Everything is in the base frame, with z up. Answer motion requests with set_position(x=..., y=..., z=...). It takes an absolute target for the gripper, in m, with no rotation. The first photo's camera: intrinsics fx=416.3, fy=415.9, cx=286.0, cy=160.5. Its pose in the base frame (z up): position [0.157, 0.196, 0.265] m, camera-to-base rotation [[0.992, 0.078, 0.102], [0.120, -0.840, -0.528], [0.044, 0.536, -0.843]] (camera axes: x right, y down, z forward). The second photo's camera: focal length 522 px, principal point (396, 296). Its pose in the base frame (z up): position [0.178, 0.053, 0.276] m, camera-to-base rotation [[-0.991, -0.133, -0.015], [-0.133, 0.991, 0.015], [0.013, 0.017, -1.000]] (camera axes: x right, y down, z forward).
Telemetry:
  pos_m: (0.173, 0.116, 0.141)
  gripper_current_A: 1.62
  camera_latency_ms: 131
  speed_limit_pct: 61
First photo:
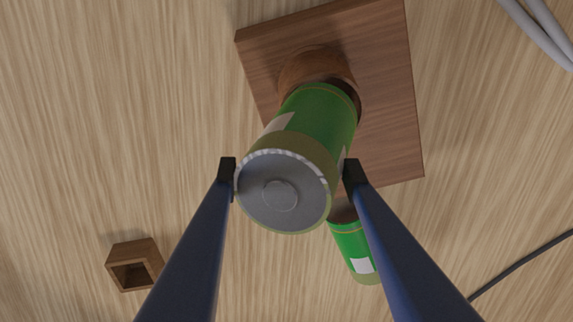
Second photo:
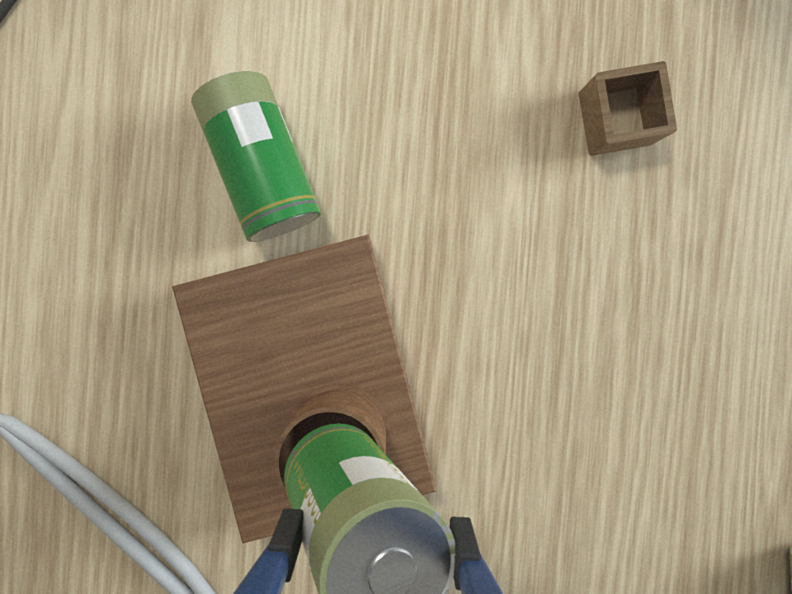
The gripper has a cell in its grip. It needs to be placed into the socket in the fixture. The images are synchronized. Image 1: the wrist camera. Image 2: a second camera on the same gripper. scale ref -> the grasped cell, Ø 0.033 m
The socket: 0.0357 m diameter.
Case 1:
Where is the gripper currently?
(0.173, 0.116, 0.141)
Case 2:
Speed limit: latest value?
61%
